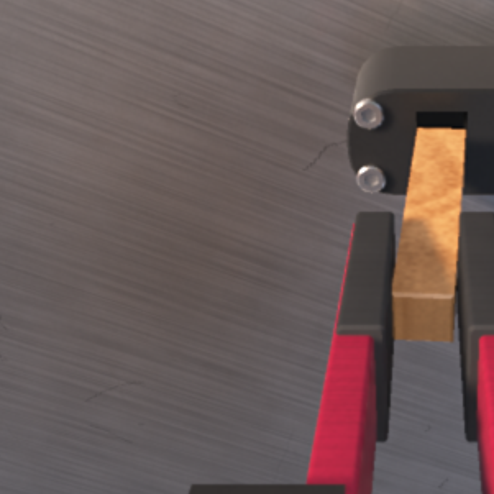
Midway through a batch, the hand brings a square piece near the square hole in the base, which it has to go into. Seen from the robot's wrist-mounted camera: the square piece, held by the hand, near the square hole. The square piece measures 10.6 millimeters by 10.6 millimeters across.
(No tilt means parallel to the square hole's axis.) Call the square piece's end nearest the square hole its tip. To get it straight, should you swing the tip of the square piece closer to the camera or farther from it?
farther
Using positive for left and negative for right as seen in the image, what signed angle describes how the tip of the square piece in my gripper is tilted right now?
-4°
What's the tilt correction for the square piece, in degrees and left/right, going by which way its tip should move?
4° left
